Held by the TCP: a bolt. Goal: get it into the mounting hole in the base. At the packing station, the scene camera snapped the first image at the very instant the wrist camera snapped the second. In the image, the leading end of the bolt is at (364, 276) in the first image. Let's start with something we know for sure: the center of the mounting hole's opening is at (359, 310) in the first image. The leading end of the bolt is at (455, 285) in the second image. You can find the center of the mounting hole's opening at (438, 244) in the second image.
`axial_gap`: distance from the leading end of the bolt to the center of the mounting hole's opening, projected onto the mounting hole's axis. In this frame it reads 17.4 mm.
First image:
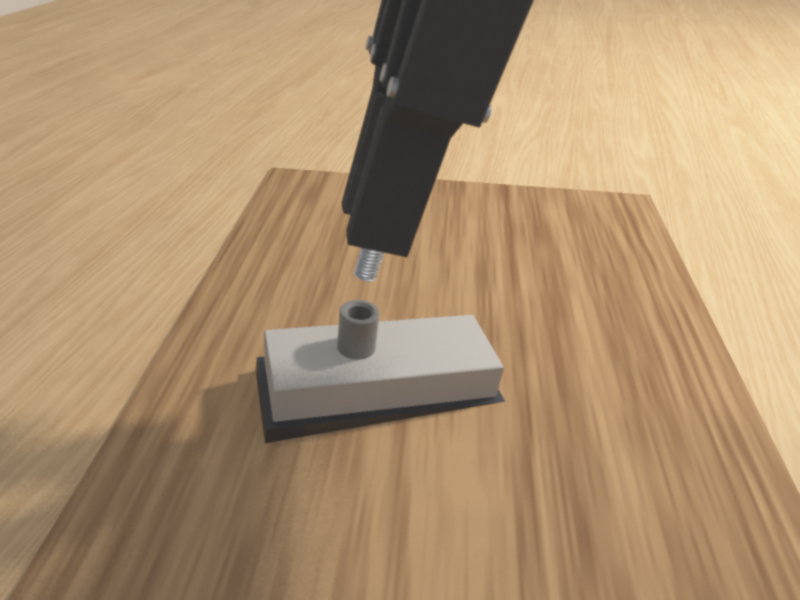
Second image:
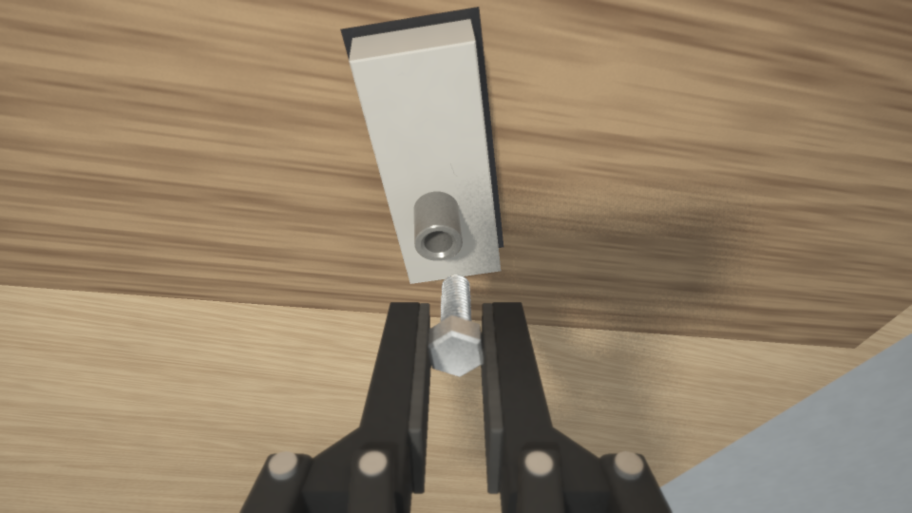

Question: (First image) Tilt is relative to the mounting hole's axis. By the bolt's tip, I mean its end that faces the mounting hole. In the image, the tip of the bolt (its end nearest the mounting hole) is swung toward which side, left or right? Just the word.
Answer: left
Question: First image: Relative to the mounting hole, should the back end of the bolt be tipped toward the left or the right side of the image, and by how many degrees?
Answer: Toward the left side, 11 degrees
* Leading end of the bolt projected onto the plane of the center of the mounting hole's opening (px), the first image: (360, 317)
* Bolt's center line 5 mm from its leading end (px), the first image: (368, 263)
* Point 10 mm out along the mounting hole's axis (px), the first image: (361, 287)
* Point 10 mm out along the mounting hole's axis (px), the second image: (440, 267)
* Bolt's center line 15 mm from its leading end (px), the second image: (455, 319)
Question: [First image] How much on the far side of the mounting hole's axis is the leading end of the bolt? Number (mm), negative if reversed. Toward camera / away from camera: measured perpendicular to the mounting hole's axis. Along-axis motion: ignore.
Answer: -4.0
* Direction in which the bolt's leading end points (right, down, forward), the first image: [-0.29, 0.83, 0.47]
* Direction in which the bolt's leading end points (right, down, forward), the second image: [0.00, -0.53, 0.85]
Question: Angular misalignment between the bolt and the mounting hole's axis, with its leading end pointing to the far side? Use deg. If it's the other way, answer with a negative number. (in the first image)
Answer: -5
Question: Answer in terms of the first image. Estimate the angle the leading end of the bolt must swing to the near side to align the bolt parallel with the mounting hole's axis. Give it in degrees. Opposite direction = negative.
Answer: -5
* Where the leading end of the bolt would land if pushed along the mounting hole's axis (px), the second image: (451, 243)
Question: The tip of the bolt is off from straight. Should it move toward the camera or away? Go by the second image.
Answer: toward
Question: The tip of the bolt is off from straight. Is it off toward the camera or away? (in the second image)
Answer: away
